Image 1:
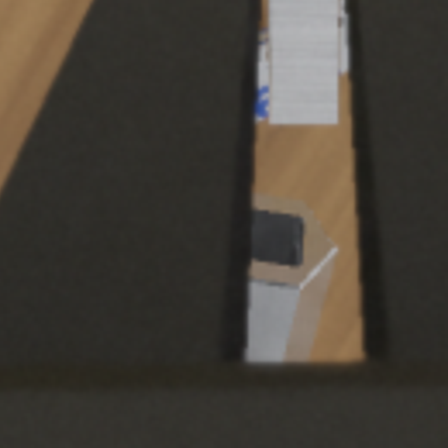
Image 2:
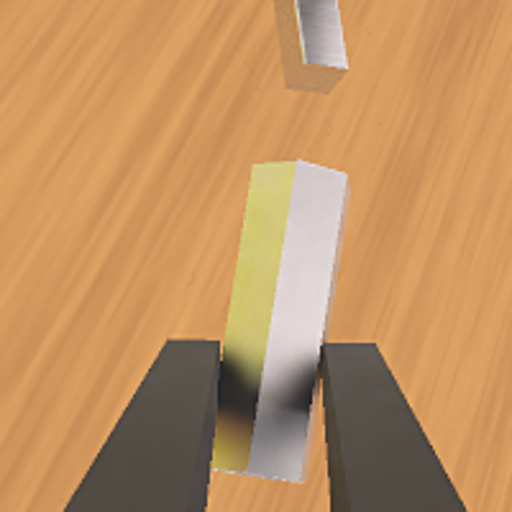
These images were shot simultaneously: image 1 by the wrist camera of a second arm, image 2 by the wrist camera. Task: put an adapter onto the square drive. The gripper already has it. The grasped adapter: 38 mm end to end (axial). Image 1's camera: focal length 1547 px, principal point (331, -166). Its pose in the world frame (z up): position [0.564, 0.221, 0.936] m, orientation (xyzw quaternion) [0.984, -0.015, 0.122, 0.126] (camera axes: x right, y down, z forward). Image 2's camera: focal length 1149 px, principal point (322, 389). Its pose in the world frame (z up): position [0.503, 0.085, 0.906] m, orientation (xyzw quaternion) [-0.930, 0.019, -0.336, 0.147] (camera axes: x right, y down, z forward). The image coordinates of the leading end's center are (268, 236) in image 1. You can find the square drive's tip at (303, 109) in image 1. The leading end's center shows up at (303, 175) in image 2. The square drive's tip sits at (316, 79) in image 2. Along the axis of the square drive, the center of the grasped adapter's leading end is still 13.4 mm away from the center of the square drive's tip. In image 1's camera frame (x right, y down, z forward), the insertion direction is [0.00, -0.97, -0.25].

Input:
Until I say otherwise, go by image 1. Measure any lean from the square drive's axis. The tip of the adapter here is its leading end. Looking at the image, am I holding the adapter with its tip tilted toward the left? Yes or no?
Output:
No
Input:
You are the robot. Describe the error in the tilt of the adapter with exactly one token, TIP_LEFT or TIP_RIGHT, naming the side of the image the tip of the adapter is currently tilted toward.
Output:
TIP_RIGHT
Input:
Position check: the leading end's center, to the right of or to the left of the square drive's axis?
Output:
Left
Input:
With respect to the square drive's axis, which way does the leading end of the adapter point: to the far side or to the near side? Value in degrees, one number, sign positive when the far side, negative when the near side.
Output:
-16
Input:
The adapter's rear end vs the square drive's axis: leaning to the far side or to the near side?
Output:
Far side
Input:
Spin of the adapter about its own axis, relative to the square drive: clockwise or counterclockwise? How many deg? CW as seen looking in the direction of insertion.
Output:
Counterclockwise, 1 deg
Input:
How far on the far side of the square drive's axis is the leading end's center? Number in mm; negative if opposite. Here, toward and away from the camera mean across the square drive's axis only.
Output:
1.1
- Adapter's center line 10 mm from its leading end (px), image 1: (251, 310)
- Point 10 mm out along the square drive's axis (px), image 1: (304, 208)
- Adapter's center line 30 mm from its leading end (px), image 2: (265, 412)
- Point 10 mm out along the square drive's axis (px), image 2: (327, 149)
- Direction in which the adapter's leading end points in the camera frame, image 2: [0.15, -0.98, 0.11]
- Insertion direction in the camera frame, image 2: [-0.13, -0.96, 0.26]
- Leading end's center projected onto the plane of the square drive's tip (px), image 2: (289, 80)
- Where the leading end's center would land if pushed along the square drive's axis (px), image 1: (267, 104)
